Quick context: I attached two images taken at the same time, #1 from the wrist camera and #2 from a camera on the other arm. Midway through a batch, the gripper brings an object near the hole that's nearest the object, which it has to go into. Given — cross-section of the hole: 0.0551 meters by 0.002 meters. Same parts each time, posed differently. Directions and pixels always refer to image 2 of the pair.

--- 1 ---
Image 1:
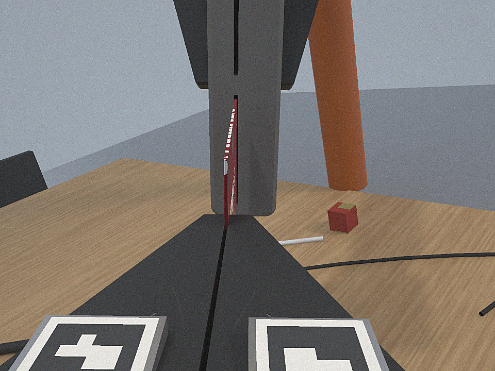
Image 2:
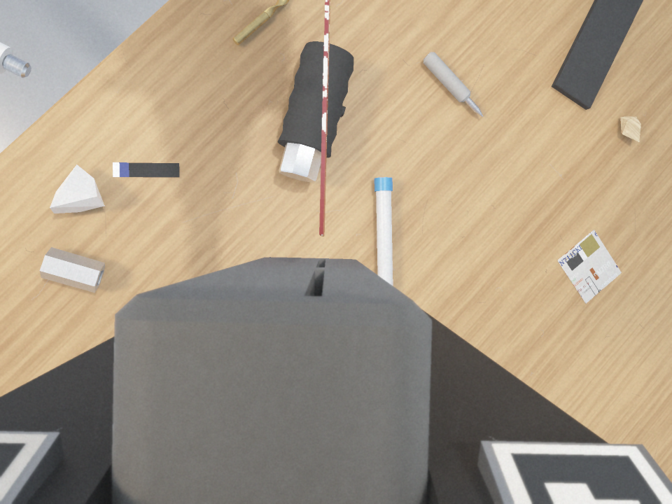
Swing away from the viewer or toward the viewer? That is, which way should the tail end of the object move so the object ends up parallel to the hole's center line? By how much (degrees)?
0 deg
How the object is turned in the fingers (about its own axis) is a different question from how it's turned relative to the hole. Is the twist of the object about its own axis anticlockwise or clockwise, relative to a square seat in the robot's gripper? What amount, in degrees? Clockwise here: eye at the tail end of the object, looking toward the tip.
0 deg
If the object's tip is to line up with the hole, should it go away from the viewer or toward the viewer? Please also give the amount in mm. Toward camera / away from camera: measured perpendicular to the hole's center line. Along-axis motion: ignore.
0.0 mm
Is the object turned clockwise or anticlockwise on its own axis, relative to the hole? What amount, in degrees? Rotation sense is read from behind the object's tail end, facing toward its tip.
0 deg
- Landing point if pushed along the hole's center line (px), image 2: (321, 262)

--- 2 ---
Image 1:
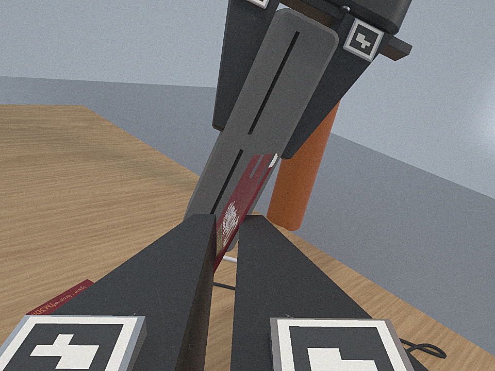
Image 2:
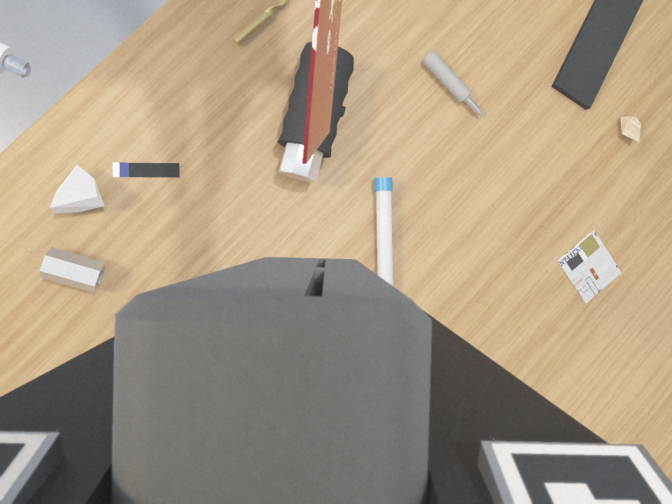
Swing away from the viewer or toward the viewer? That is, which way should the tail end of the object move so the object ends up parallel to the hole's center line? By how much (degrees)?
Away, 18 deg
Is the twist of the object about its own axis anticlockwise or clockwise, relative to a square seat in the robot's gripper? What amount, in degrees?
Clockwise, 28 deg
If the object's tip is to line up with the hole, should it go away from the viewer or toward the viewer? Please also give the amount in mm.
Away, 7.5 mm
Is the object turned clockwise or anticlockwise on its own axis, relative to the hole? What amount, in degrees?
Clockwise, 4 deg
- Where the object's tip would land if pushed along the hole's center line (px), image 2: (315, 263)

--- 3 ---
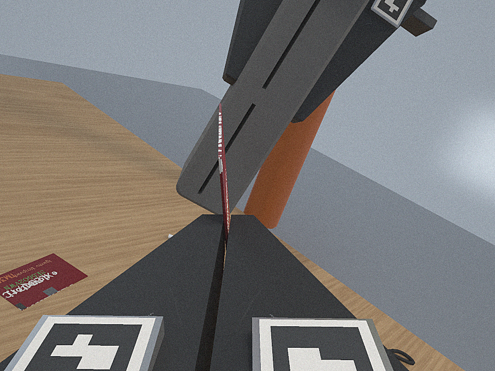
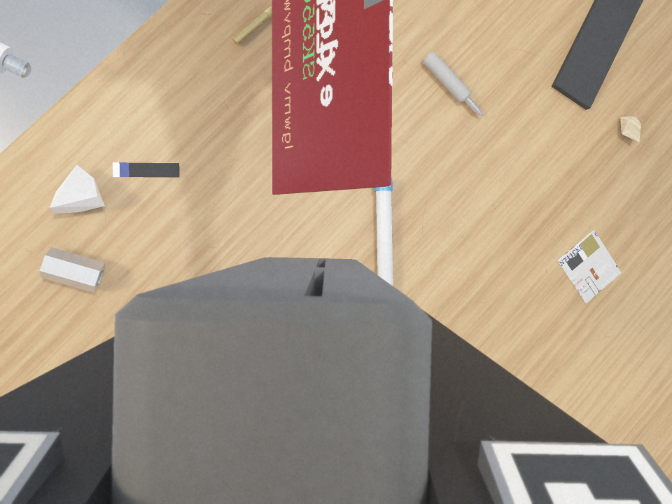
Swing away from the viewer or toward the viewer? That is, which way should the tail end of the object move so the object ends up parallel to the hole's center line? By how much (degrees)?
Away, 2 deg
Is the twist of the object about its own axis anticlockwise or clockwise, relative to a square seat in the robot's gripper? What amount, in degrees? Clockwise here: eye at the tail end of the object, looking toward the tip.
Anticlockwise, 4 deg
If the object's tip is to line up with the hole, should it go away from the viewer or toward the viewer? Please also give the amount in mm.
Away, 0.2 mm
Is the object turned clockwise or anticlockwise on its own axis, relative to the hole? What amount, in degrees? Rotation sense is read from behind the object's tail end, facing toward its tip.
Anticlockwise, 35 deg
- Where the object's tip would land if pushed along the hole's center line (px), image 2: (321, 262)

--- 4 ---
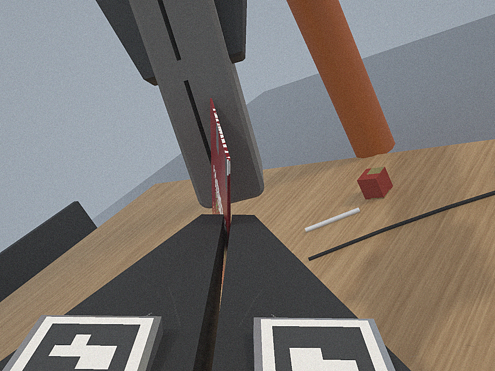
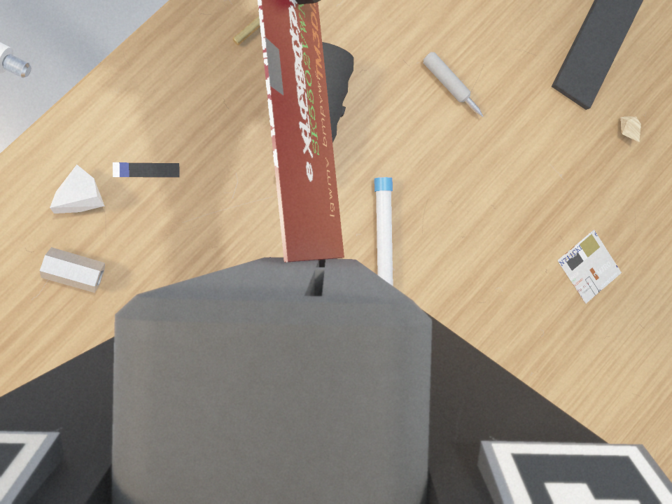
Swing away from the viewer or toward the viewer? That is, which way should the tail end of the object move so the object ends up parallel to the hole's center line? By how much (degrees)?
Toward, 3 deg
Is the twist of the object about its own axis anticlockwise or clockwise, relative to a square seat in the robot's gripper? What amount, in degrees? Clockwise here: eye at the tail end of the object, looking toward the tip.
0 deg
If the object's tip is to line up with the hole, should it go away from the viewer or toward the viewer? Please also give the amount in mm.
Toward, 8.4 mm
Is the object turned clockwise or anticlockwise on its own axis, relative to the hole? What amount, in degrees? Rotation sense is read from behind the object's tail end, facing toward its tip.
Clockwise, 16 deg
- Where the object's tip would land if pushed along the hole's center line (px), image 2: (319, 261)

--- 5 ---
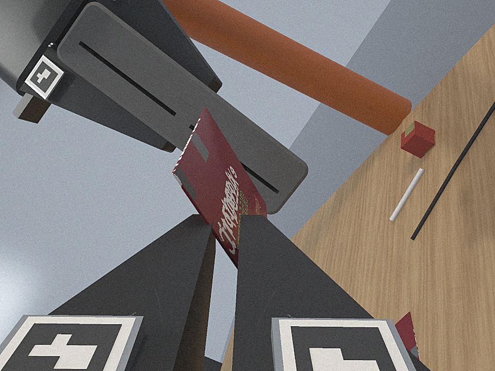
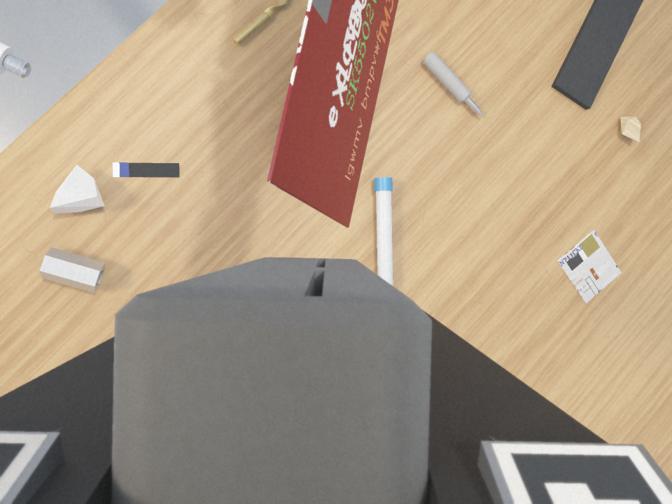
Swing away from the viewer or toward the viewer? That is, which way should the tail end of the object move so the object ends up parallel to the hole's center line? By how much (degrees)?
Toward, 5 deg
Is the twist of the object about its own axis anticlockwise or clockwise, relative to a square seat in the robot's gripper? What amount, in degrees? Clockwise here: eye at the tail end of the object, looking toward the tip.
Anticlockwise, 31 deg
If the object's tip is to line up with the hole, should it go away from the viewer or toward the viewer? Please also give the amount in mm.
Away, 0.9 mm
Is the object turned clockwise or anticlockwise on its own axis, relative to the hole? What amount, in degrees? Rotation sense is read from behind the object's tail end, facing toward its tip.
Clockwise, 22 deg
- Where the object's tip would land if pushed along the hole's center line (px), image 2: (313, 262)

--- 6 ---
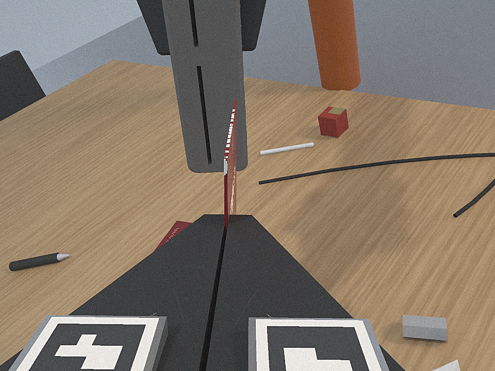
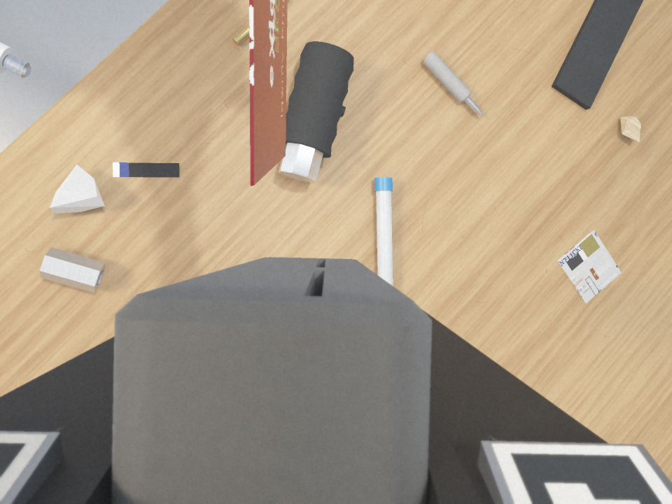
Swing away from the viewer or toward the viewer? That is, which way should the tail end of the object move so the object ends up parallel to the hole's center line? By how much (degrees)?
Away, 16 deg
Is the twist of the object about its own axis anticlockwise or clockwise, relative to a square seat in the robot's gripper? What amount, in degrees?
0 deg
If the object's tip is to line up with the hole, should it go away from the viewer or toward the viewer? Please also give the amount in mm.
Toward, 8.0 mm
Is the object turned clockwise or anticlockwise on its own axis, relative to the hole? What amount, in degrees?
Clockwise, 3 deg
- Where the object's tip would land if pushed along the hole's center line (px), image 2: (268, 259)
